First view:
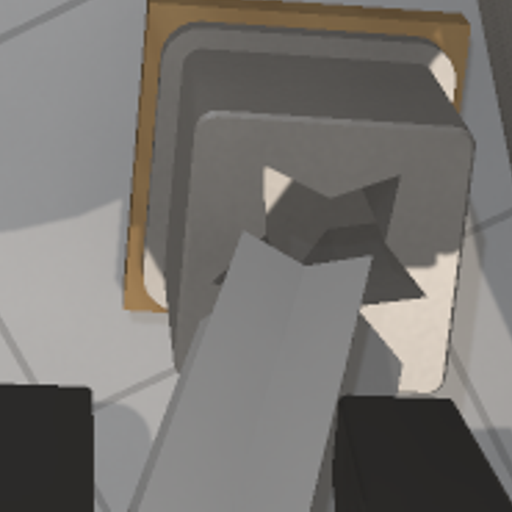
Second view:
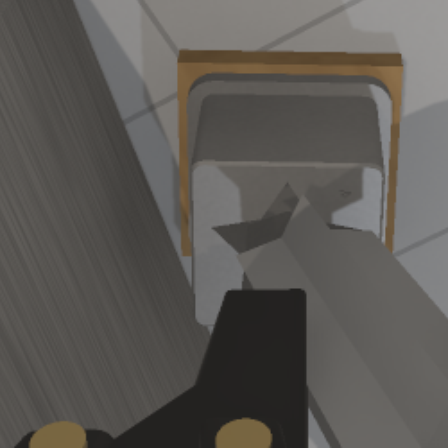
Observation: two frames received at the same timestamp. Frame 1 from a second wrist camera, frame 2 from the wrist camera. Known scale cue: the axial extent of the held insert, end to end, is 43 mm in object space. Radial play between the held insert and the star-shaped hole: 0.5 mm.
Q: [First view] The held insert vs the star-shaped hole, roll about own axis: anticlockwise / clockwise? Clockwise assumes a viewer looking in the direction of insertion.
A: anticlockwise
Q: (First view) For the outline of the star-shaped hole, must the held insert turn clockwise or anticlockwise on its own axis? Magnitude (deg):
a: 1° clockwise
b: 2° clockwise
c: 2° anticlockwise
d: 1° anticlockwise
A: b
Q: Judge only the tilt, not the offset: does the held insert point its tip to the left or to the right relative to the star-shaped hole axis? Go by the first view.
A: right
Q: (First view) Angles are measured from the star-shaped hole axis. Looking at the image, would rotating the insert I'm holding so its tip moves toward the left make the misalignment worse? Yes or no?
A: No
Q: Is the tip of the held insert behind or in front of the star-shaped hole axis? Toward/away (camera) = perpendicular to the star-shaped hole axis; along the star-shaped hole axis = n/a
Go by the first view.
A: behind
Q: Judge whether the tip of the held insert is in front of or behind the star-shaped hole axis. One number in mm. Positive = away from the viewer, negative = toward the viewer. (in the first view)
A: +1
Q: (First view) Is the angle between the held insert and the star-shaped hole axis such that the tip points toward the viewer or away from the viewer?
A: toward
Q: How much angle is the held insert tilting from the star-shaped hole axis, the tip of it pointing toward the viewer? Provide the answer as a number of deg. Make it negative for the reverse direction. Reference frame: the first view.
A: +5
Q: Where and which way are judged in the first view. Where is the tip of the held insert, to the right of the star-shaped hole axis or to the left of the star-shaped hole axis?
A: left
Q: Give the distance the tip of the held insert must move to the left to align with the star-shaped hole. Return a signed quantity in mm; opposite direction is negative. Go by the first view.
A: -3
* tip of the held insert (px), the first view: (301, 315)
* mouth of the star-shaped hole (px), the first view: (323, 257)
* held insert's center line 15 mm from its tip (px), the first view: (265, 439)
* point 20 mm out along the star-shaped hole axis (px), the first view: (363, 377)
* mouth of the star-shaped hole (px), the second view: (286, 249)
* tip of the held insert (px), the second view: (306, 264)
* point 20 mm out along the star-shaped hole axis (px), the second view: (283, 363)
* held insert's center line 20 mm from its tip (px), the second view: (363, 348)
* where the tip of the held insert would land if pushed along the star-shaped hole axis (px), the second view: (306, 233)
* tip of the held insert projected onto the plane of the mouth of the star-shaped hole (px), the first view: (292, 281)
